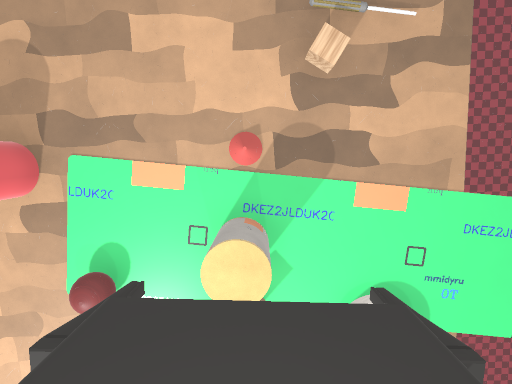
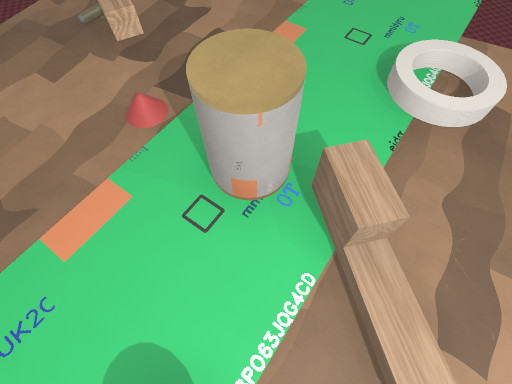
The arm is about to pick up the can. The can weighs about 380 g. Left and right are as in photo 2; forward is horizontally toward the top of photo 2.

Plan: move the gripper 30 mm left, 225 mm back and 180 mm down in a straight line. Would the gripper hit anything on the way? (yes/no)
no
